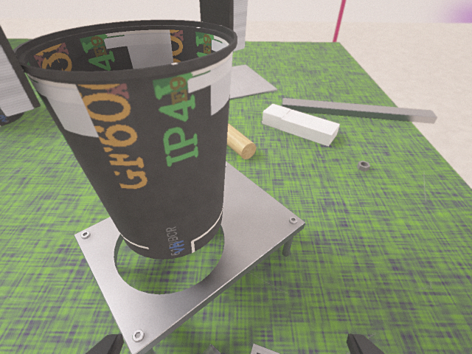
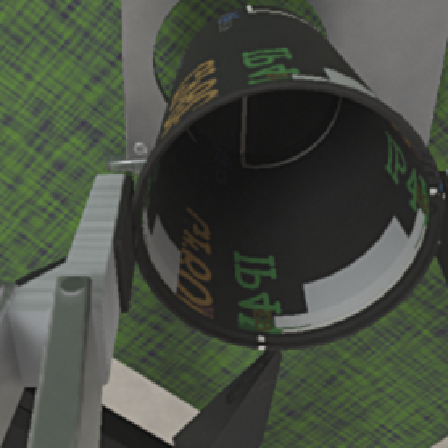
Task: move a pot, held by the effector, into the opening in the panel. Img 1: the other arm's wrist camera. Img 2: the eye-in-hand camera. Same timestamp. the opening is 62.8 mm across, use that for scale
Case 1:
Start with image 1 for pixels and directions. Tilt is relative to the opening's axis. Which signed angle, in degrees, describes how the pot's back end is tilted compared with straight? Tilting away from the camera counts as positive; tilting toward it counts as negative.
+3°

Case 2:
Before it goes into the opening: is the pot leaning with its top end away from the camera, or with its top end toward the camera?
away

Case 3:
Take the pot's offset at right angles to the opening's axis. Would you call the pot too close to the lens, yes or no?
No

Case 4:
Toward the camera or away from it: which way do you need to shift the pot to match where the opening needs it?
Toward

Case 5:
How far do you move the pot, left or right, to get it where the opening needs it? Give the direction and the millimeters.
4.3 mm left
